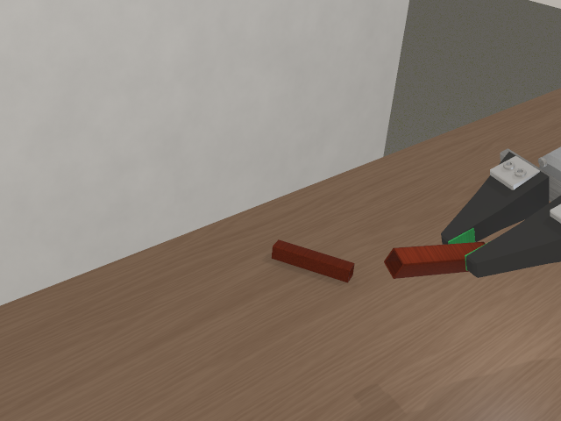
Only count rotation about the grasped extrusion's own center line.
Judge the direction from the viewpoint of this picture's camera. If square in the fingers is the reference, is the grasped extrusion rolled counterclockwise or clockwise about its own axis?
clockwise

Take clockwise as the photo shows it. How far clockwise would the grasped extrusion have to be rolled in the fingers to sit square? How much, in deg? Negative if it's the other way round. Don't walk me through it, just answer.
-18

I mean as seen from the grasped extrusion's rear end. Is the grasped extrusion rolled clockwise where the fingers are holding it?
no

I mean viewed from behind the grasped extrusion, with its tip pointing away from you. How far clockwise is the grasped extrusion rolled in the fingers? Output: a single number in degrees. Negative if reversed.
-18
